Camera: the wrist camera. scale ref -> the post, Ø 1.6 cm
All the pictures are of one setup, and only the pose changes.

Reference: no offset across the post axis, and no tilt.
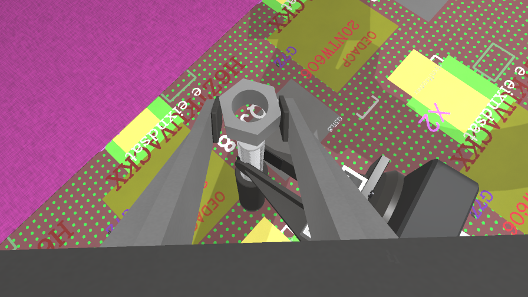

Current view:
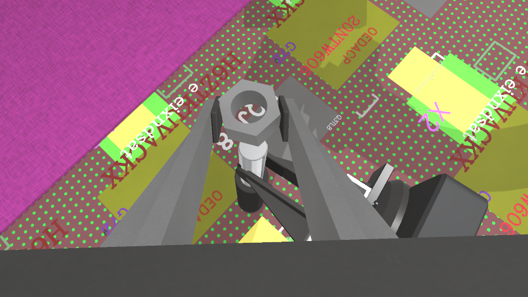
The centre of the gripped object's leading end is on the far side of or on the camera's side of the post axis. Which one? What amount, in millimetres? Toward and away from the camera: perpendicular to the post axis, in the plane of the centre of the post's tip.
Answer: Far side, 7.5 mm
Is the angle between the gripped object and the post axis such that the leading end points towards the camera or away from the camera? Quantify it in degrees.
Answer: 0°
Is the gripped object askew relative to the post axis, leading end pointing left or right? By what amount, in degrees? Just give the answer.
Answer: Right, 6°

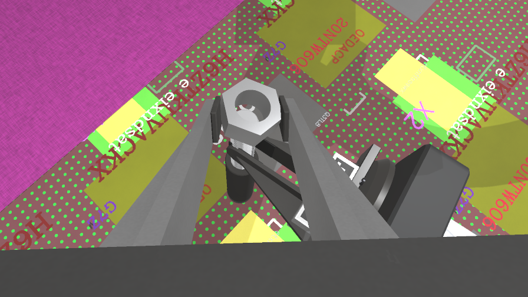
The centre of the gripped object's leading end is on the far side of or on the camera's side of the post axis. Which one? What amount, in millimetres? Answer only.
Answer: Camera's side, 7.4 mm
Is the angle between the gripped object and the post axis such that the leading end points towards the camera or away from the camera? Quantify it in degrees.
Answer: Towards, 1°
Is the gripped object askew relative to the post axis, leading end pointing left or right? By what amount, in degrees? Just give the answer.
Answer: Left, 9°

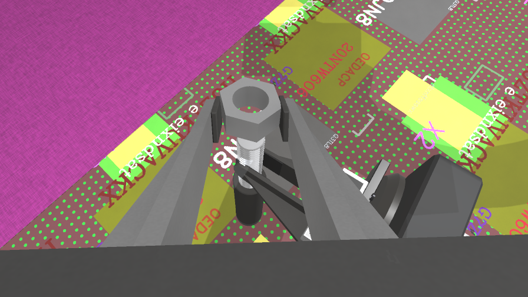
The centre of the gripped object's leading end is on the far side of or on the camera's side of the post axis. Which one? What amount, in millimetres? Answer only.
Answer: Camera's side, 1.9 mm
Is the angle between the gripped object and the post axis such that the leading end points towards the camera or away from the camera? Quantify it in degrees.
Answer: Towards, 9°
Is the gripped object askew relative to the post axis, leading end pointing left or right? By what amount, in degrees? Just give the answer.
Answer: Left, 2°

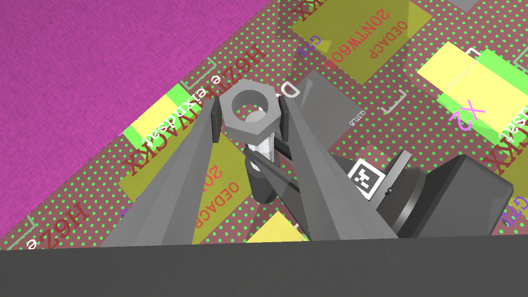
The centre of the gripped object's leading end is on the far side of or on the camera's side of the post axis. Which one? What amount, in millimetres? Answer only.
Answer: Camera's side, 1.2 mm
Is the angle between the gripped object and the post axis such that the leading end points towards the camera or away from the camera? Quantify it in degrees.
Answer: Towards, 1°
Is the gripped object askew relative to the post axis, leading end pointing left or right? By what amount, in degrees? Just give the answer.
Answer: Left, 3°

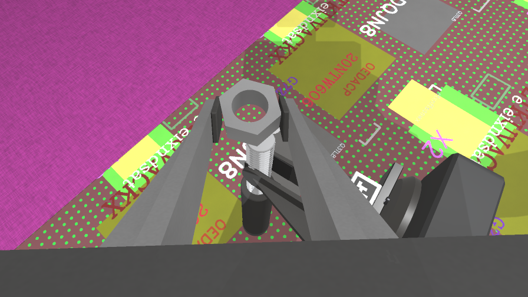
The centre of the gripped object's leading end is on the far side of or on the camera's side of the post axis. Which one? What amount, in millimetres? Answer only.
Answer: Far side, 0.7 mm
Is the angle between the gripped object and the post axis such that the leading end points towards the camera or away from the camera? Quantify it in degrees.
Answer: Away, 8°
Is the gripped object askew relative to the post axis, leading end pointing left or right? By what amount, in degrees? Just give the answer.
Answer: Right, 1°
